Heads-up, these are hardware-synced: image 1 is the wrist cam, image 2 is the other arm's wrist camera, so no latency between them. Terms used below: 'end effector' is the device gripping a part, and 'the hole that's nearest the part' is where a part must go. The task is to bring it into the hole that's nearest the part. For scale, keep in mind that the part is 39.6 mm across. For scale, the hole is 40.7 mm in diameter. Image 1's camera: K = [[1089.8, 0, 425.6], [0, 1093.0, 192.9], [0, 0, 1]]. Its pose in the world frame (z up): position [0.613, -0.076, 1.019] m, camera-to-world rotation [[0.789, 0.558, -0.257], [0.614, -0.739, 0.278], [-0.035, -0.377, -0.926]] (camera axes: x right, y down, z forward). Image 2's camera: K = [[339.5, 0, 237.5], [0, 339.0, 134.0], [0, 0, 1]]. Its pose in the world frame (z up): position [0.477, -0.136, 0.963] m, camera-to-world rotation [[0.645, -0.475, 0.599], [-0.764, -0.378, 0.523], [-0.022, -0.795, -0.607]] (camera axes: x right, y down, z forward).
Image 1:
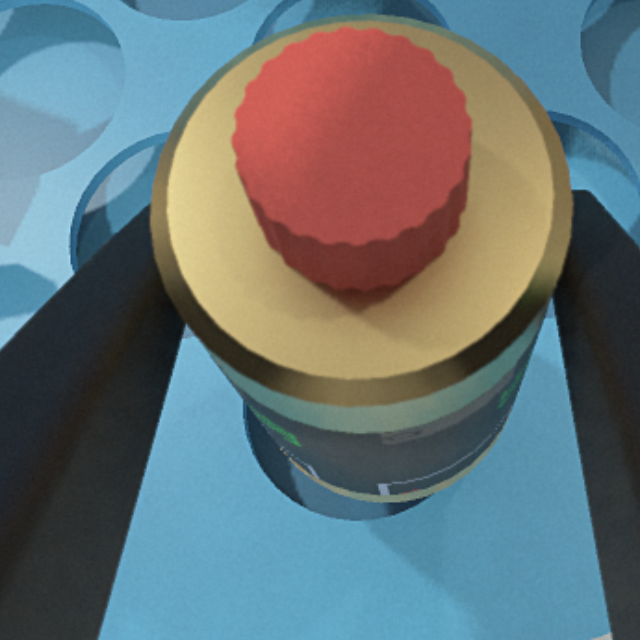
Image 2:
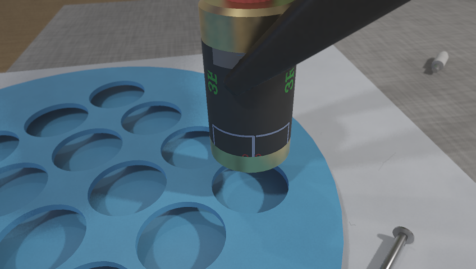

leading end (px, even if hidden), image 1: (388, 372)
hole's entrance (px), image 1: (360, 396)
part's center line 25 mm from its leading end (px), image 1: (381, 329)
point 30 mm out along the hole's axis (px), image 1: (342, 354)
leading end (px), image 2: (250, 149)
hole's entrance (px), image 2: (250, 183)
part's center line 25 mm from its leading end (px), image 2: (250, 107)
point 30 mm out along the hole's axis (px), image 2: (250, 138)
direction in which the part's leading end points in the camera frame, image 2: [0.02, 0.81, 0.58]
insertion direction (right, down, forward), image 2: [0.02, 0.79, 0.61]
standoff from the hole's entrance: 18.3 mm
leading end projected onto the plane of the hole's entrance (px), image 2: (250, 175)
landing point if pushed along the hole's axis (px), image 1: (395, 396)

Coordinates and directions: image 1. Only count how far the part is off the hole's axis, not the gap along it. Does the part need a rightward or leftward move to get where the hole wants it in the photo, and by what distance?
Leftward, 5.9 mm

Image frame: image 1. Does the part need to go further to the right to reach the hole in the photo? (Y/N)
N

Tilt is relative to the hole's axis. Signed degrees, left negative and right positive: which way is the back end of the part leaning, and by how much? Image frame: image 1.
+2°

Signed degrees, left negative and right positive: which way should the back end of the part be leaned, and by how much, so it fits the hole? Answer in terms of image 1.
-2°

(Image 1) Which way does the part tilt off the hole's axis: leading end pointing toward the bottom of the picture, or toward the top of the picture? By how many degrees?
0°
